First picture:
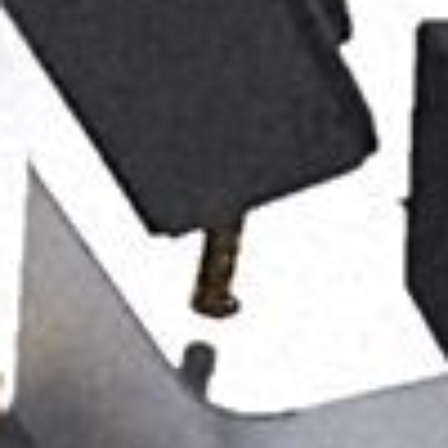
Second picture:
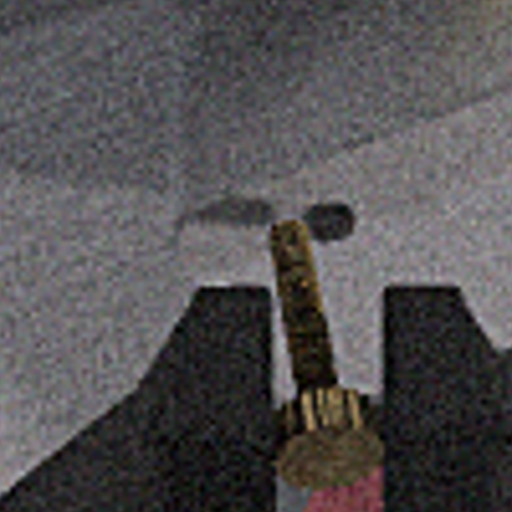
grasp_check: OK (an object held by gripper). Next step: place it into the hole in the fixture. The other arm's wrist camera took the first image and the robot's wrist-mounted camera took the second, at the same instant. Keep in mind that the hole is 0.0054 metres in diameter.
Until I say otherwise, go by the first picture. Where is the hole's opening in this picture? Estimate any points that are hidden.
x=214, y=303

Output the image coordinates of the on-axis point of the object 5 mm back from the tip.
x=217, y=264

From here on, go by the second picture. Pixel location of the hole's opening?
x=328, y=222

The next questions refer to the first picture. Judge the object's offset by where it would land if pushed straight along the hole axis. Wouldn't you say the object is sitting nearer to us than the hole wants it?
Yes

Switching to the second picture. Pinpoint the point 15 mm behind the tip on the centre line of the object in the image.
x=310, y=354

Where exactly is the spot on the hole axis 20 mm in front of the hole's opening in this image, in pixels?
x=345, y=377

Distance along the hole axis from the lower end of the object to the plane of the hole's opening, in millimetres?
2.3 mm

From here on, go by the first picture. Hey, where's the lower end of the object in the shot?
x=208, y=310

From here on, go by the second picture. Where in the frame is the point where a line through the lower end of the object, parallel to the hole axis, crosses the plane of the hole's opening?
x=286, y=216

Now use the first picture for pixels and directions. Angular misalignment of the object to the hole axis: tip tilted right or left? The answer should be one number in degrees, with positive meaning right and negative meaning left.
-3

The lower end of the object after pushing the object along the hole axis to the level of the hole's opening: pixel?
x=205, y=330

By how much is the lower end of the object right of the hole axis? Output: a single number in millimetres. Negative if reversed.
-0.5

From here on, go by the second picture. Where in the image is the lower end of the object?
x=287, y=233

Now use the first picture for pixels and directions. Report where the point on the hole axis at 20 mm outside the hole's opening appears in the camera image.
x=238, y=124

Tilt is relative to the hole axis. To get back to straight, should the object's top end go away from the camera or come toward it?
Toward

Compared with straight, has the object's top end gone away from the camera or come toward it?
Away
